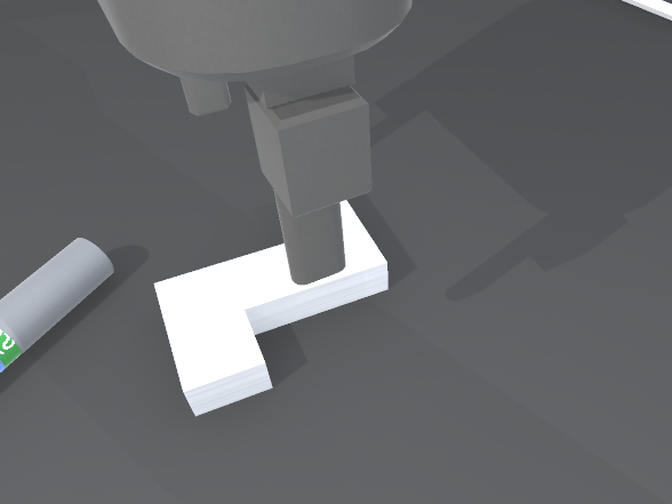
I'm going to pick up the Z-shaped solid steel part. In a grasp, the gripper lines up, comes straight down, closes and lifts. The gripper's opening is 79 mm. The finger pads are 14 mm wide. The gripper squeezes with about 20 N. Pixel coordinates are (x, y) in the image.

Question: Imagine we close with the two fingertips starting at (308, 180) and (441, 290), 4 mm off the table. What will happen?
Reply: It slips out as the fingers close.
